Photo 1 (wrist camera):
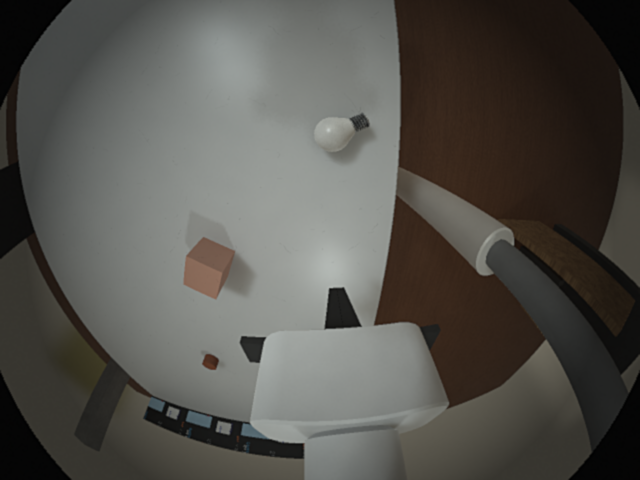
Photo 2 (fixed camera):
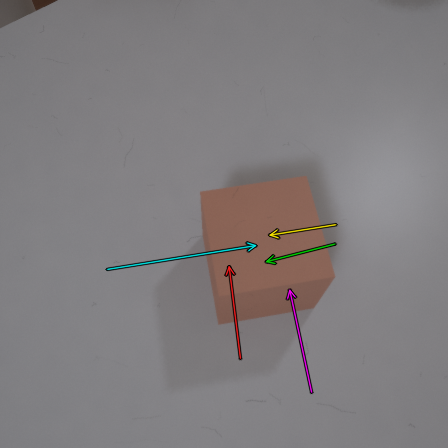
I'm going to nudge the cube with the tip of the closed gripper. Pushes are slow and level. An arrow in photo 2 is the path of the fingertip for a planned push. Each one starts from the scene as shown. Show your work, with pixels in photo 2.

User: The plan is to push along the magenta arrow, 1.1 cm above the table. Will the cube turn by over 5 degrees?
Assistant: Center of mass: [260, 253]
Path: [311, 392] to [289, 290]
Looking along the push, its line passes 1.3 cm right of the center of mass.
Pushing on the right turns it counterclockwise.
Answer: Yes

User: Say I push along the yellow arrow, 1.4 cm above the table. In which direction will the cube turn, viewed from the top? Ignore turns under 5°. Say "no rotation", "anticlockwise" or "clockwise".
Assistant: Center of mass: [260, 253]
Path: [336, 224] to [270, 235]
Looking along the push, its line passes 1.3 cm right of the center of mass.
Pushing on the right turns it counterclockwise.
Answer: anticlockwise
